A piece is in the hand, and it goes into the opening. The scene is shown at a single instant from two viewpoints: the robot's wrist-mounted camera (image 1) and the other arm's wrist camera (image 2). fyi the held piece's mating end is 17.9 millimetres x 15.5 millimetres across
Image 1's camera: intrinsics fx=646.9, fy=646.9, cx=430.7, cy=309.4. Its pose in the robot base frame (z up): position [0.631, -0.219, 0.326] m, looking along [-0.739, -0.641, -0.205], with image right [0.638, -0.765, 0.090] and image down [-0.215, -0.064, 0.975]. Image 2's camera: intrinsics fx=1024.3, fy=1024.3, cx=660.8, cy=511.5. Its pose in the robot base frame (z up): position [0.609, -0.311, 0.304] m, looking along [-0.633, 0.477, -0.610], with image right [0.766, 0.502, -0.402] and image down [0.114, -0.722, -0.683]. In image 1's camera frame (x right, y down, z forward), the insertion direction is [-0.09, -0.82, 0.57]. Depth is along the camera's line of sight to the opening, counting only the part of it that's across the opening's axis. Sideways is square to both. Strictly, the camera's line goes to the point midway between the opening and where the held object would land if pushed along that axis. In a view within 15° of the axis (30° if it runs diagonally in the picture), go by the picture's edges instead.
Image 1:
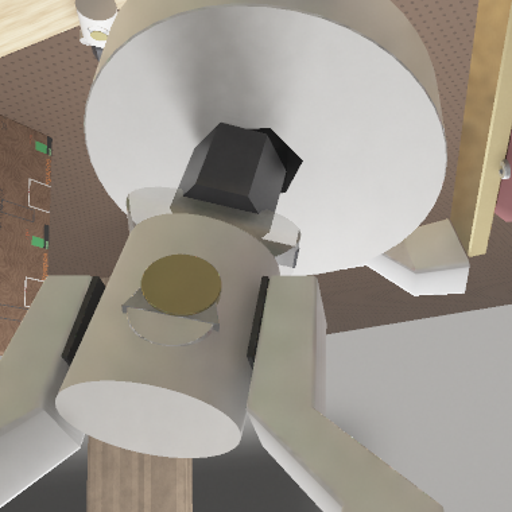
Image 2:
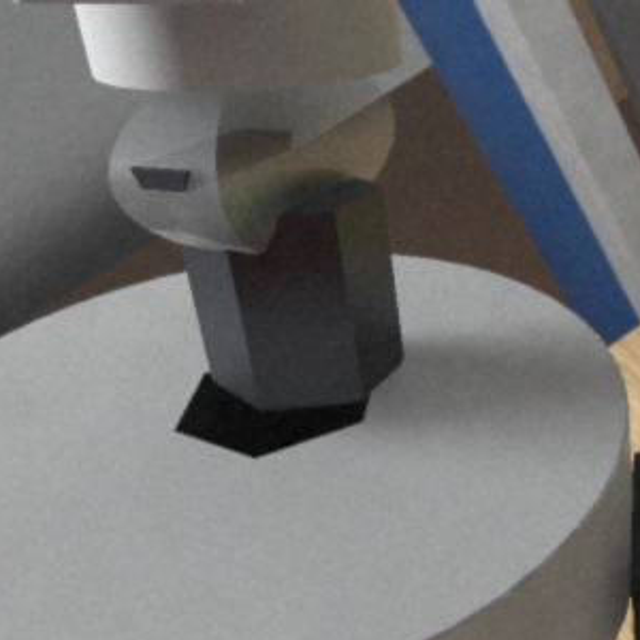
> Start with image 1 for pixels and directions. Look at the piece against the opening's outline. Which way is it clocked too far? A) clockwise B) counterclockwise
A
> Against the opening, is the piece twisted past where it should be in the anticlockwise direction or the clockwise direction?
clockwise
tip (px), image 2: [311, 374]
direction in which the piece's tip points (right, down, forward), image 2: [-0.01, 0.85, 0.52]
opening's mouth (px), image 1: [253, 163]
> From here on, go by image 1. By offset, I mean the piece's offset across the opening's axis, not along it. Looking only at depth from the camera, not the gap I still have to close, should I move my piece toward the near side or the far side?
Toward the far side.
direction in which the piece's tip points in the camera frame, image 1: [0.05, -0.80, 0.60]
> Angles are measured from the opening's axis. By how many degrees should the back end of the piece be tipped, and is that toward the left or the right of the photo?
8°, toward the right.
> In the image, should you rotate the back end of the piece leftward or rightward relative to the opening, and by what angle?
Rightward, 8°
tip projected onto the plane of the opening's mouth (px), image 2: [314, 386]
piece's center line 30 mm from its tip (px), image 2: [250, 37]
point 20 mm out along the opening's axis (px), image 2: [220, 198]
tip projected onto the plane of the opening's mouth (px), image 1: [242, 152]
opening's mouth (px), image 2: [280, 396]
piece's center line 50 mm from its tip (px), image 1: [168, 371]
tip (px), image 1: [241, 157]
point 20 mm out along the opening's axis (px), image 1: [246, 237]
